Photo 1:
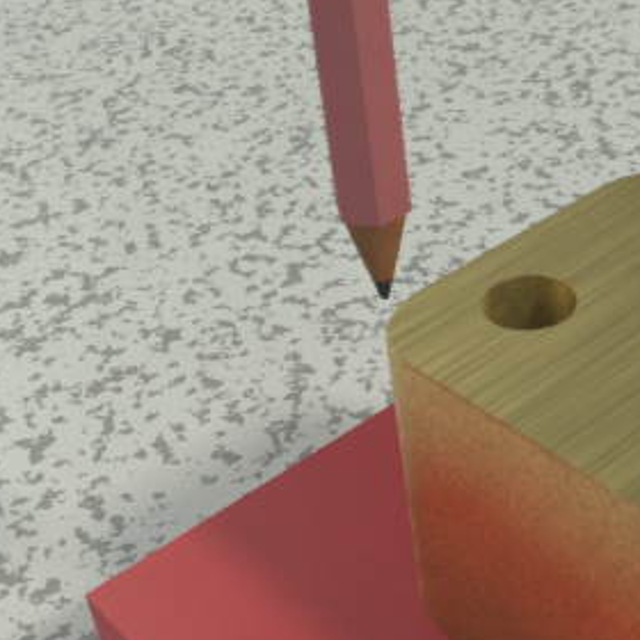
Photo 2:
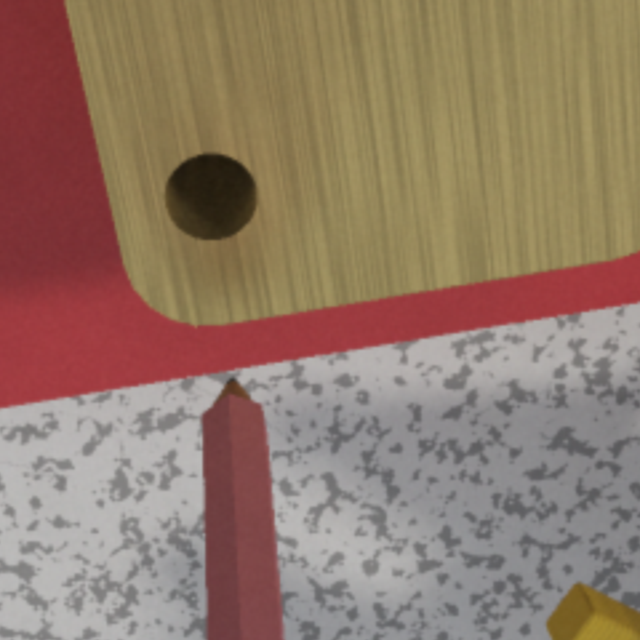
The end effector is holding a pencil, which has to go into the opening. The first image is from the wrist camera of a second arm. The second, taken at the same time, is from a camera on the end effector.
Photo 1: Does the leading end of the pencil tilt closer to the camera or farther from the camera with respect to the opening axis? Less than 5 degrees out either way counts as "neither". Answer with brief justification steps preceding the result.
Leading end at (385, 297)
20 mm back along its center line: (363, 126)
If it were straight, that would be at (362, 128)
The difference has a component of 2.0 px farther from the camera
At about 4.65 px/mm, that's 2.0 / 4.65 = 0.4 mm
Its rear end leans asin(0.4 / 20) = 1° that way, so its leading end points closer to the camera
=> neither

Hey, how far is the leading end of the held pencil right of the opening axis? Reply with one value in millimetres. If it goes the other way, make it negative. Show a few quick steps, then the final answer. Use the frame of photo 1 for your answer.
Leading end at (385, 297), opening at (528, 302)
Gap along the axis ≈ 10.3 mm
Pushed straight in, it lands at (395, 375)
Its miss has a component of 139.4 px left
Scale that way ≈ 8.86 px/mm
Offset = 139.4 / 8.86 = 15.7 mm
=> -15.7

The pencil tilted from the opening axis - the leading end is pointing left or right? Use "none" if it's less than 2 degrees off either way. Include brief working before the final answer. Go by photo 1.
Leading end at (385, 297)
20 mm back along its center line: (363, 126)
If it were straight, that would be at (362, 128)
The difference has a component of 1.1 px right
At about 10.24 px/mm, that's 1.1 / 10.24 = 0.1 mm
Its rear end leans asin(0.1 / 20) = 0° that way
=> none

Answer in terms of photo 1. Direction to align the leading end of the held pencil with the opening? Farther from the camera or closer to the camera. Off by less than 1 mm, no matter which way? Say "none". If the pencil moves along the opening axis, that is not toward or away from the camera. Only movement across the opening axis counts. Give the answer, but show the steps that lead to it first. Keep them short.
Photo 1: leading end at (385, 297), opening at (528, 302)
Photo 2: leading end at (232, 380), opening at (211, 197)
Let g be the gap along the axis, d the offset away from photo 1's camera, and s the offset to the right in photo 1
s ≈ -15.7 mm
In photo 1 it looks 1.4 mm out along the axis: 0.82 g + 0.57 d + 0.03 s = 1.4
In photo 2 it looks 0.8 mm across the axis (right is positive): -0.83 d + 0.55 s = 0.8
Solving: g = 10.2 mm, d = -11.4 mm
=> Farther

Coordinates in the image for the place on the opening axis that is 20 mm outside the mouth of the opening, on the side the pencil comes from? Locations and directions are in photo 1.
(518, 150)

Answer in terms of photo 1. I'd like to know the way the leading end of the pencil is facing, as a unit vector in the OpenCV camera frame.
[0.10, 0.85, 0.51]

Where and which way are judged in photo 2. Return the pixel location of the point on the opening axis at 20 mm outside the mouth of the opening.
(217, 270)

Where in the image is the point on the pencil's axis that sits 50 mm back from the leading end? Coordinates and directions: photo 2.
(245, 616)

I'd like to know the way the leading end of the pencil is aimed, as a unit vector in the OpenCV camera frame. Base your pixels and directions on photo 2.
[-0.07, -0.55, 0.83]

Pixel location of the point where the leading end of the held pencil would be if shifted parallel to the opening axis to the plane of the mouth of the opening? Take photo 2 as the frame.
(229, 340)
